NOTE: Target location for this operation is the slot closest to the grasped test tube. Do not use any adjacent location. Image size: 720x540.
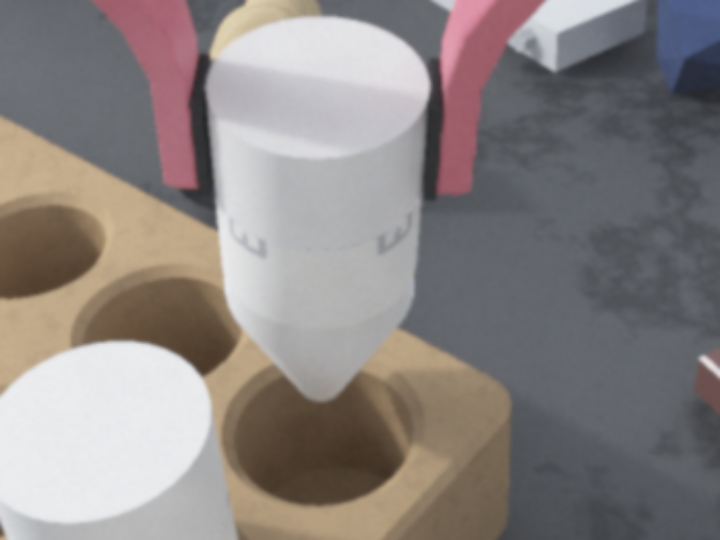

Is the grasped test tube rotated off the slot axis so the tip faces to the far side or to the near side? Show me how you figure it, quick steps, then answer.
Tip at [320, 383]
50 mm back along its center line: [318, 144]
If it were straight, that would be at [291, 115]
The difference has a component of 28.1 px to the near side
At about 4.42 px/mm, that's 28.1 / 4.42 = 6.4 mm
Its back end leans asin(6.4 / 50) = 7° that way, so its tip points to the far side
Final answer: Far side

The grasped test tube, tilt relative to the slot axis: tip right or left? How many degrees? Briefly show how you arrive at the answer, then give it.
Tip at [320, 383]
50 mm back along its center line: [318, 144]
If it were straight, that would be at [291, 115]
The difference has a component of 23.4 px right
At about 7.88 px/mm, that's 23.4 / 7.88 = 3.0 mm
Its back end leans asin(3.0 / 50) = 3° that way, so its tip points left
Final answer: Left, 3 deg

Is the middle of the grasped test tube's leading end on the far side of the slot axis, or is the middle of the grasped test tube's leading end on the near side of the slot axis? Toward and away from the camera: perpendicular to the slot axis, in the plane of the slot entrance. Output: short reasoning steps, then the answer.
Tip at [320, 383], slot at [322, 424]
Gap along the axis ≈ 0.7 mm
Pushed straight in, it lands at [321, 386]
Its miss has a component of 37.4 px to the far side
Scale that way ≈ 4.95 px/mm
Offset = 37.4 / 4.95 = 7.6 mm
Final answer: Far side
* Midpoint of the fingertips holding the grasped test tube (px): [318, 172]
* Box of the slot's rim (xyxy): [233, 358, 413, 498]
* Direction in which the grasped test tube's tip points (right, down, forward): [0.01, 0.73, 0.69]
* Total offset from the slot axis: 7.6 mm
